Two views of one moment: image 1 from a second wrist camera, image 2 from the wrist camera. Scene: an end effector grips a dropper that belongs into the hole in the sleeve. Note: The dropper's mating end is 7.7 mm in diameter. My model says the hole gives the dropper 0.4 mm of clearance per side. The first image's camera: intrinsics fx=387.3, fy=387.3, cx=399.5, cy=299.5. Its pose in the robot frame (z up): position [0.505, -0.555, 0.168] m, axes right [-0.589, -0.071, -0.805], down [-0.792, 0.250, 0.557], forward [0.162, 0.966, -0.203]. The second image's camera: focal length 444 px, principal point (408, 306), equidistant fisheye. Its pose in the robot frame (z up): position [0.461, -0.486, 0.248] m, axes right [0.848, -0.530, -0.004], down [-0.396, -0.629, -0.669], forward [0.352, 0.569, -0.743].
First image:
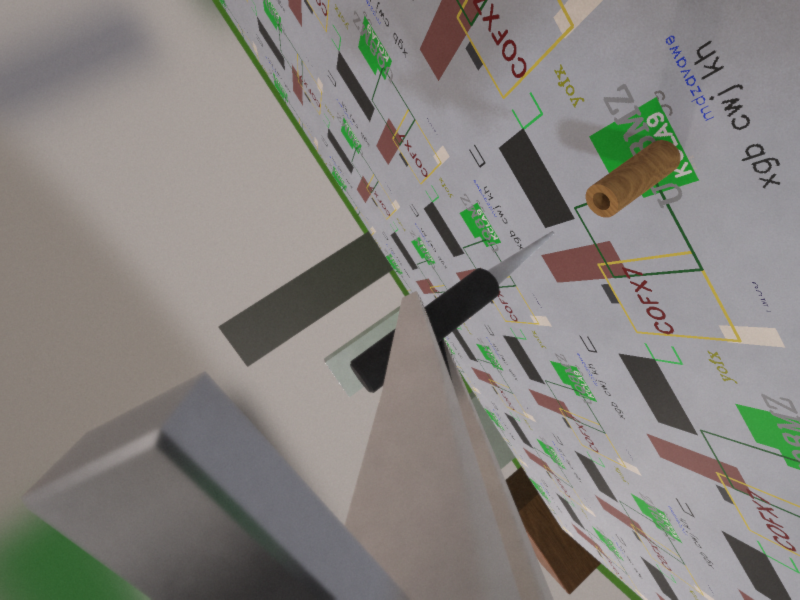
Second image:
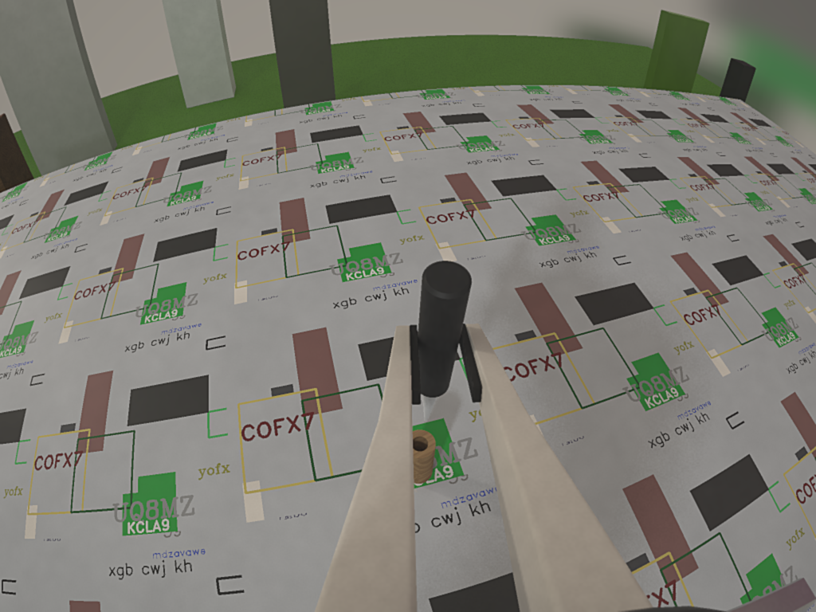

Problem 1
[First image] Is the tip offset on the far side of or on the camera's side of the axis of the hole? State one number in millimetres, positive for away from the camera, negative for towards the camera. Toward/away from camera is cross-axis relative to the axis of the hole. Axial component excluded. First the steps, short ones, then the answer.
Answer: The first image: tip at (552, 232), hole at (601, 201)
The second image: tip at (426, 420), hole at (419, 443)
Let g be the gap along the axis, d the offset away from the first image's camera, and s the offset downward in the first image
s ≈ -1.2 mm
In the first image it looks 20.7 mm out along the axis: 0.75 g + 0.66 d = 20.7
In the second image it looks 2.3 mm across the axis (right is positive): -0.52 d - 0.86 s = 2.3
Solving: g = 29.7 mm, d = -2.4 mm
So: -2.4
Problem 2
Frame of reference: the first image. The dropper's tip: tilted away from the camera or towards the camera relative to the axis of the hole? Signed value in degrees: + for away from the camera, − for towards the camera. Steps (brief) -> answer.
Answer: If it were straight, the dropper would be seen about 55° from end-on
It's seen about 50° from end-on
Its tail end leans 55 - 50 = 5° towards the camera, so its tip points away from the camera
So: +5
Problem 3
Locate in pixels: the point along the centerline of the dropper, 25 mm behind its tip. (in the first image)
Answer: (510, 264)
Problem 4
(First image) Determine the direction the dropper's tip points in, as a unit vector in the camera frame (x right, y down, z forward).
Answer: [0.78, -0.55, 0.30]
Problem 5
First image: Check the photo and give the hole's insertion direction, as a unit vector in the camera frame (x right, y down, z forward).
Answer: [0.81, -0.56, 0.20]
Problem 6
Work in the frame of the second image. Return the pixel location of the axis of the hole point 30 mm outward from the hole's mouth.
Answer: (421, 416)
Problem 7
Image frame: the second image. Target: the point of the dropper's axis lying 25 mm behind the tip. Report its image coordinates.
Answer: (429, 396)
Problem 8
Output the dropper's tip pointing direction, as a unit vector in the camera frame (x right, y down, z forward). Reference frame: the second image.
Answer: [-0.02, 0.60, 0.80]
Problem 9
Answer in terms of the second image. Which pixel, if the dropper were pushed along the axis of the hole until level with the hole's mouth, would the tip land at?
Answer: (424, 446)
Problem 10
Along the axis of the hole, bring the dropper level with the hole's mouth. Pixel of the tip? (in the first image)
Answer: (602, 196)
